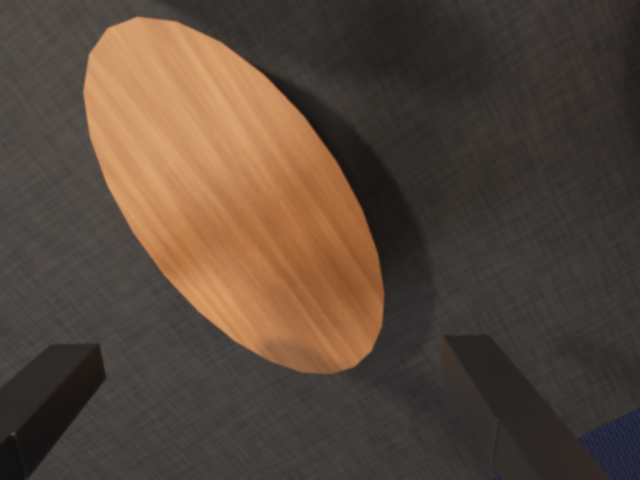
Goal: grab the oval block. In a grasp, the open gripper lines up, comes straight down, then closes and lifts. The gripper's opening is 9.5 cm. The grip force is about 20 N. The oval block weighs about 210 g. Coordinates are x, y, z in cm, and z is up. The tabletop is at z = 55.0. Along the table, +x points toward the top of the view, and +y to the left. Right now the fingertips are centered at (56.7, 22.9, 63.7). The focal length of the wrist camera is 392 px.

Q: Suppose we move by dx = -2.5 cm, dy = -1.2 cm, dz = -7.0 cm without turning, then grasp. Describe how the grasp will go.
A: It slips out as the fingers close.

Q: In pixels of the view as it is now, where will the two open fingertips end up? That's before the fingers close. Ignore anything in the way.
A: (211, 319) and (411, 315)
